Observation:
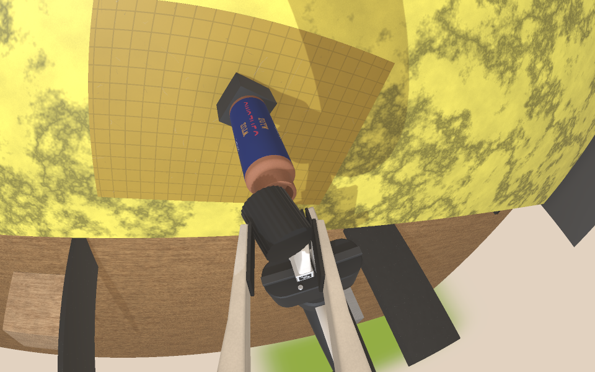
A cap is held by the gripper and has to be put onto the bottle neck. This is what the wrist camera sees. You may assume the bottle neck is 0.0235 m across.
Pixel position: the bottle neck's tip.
[277, 196]

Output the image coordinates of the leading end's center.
[264, 204]

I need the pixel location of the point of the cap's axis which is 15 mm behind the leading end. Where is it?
[276, 224]

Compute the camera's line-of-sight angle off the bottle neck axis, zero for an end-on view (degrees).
49

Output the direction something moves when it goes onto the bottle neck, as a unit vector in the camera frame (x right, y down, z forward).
[-0.30, -0.68, 0.67]

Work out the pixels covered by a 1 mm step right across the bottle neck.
1.7

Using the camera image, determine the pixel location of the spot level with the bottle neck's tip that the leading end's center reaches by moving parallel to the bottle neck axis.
[262, 199]

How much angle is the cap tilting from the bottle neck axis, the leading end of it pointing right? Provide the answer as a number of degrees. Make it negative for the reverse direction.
-13

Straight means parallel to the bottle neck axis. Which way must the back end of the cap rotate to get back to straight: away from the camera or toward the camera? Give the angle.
Toward the camera, 8°

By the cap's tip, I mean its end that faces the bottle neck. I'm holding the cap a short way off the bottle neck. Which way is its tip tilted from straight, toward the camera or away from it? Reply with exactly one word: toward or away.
toward

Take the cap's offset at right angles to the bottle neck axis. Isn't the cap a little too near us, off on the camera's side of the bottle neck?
Yes

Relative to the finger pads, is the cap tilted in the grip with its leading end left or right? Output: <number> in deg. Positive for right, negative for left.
-26

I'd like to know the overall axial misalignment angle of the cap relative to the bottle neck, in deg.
15
